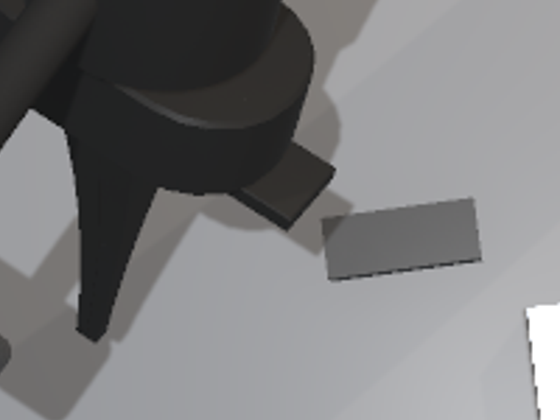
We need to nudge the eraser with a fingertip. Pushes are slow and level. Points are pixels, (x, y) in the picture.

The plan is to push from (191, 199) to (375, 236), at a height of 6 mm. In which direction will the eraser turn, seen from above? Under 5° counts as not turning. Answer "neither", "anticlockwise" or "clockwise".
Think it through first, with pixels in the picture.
In the picture, it goes mostly right.
The center of mass is at (402, 239).
The push's line passes through the center of mass.
Pushing right, through the center of mass, slides it with almost no turn.
Answer: neither
